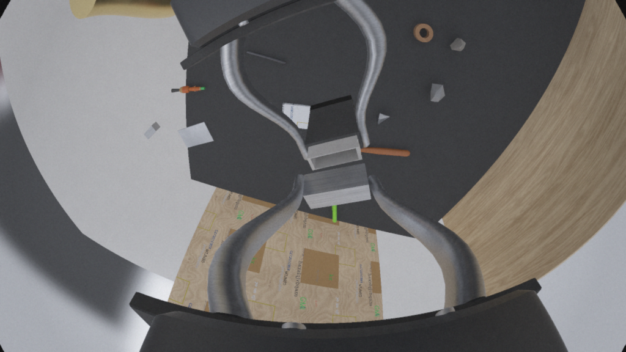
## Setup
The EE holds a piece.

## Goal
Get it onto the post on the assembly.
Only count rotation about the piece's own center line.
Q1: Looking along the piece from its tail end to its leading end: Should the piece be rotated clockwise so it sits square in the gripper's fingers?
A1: yes
